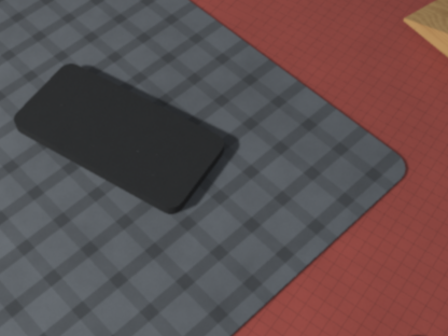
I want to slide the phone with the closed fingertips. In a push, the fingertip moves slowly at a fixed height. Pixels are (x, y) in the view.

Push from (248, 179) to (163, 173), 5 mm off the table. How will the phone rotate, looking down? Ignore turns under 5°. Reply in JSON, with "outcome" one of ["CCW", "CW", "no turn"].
{"outcome": "CW"}
